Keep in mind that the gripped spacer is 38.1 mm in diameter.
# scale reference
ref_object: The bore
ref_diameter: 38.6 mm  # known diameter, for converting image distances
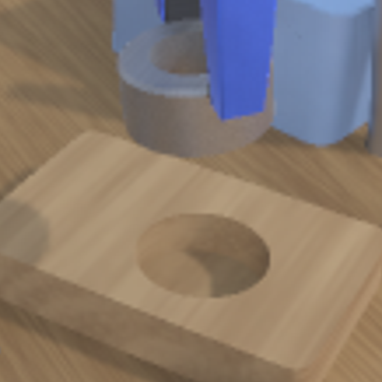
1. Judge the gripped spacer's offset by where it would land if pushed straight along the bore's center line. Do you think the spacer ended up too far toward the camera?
Yes

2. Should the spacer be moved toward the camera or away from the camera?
away from the camera

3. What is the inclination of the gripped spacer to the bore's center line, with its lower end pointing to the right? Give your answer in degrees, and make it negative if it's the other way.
+7.7

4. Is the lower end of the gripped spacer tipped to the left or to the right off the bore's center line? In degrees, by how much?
Right, 7.7°

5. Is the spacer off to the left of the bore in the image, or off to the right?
It's off to the left.

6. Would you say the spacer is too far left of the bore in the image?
Yes
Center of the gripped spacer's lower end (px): (199, 114)
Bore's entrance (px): (202, 253)
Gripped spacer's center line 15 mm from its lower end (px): (194, 62)
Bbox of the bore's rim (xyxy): [135, 213, 270, 297]
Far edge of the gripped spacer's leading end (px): (202, 76)
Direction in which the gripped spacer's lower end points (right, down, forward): [0.02, 0.79, 0.61]
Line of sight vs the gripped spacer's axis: 57.9°
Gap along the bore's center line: 49 mm
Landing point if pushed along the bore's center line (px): (188, 264)
